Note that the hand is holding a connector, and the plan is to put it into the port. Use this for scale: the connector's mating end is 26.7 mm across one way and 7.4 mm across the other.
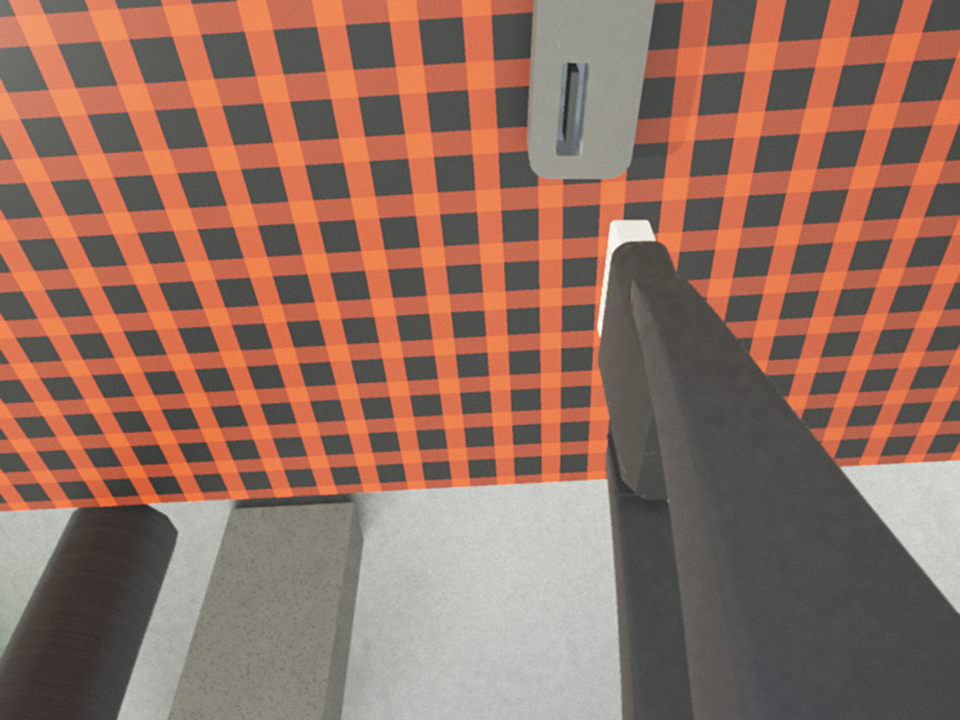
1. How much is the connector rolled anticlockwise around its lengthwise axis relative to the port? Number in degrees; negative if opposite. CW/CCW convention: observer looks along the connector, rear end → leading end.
1
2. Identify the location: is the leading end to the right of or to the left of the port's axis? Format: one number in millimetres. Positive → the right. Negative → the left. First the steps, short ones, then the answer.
Leading end at [621, 277], port at [572, 111]
Gap along the axis ≈ 81.4 mm
Pushed straight in, it lands at [576, 117]
Its miss has a component of 2.2 px to the right
Scale that way ≈ 3.56 px/mm
Offset = 2.2 / 3.56 = 0.6 mm
Answer: 0.6
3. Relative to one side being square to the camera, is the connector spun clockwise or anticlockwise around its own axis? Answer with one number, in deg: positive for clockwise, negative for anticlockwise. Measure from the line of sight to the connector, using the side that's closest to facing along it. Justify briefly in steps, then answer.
Across its leading end, its midline runs from [603, 277] to [639, 277]
Square to the camera, that would run from [604, 282] to [639, 272]
So it's rolled about 19° clockwise
Answer: 19
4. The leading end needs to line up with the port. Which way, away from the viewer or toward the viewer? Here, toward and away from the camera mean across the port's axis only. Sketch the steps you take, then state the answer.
Leading end at [621, 277], port at [572, 111]
Gap along the axis ≈ 81.4 mm
Pushed straight in, it lands at [576, 117]
Its miss has a component of 6.8 px away from the viewer
Scale that way ≈ 3.32 px/mm
Offset = 6.8 / 3.32 = 2.0 mm
Answer: toward
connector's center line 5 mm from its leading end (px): [625, 292]
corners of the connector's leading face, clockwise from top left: [611, 219], [649, 219], [631, 328], [597, 329]
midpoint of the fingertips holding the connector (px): [639, 371]
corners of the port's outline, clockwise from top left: [562, 62], [591, 62], [581, 155], [555, 155]
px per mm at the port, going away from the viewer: 3.3
